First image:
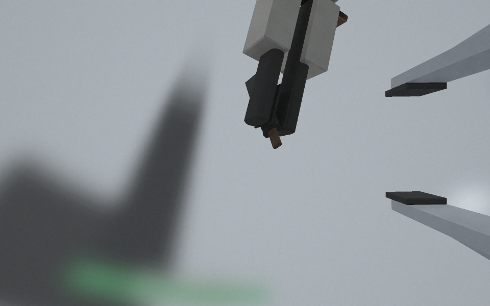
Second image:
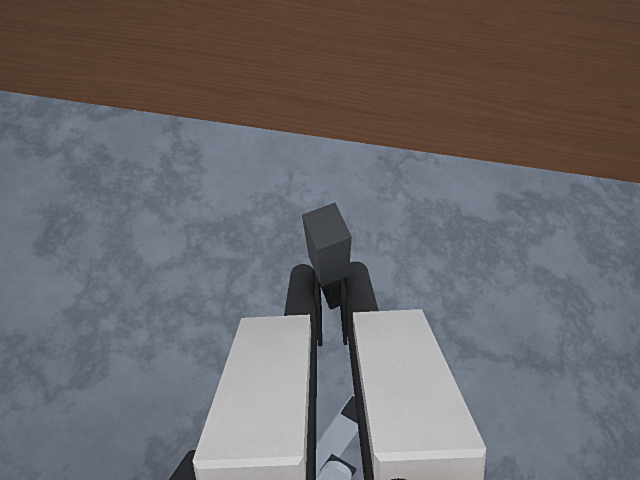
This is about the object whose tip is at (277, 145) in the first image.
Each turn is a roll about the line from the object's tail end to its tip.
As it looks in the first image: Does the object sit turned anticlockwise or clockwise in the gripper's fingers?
clockwise
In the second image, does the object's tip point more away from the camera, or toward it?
away
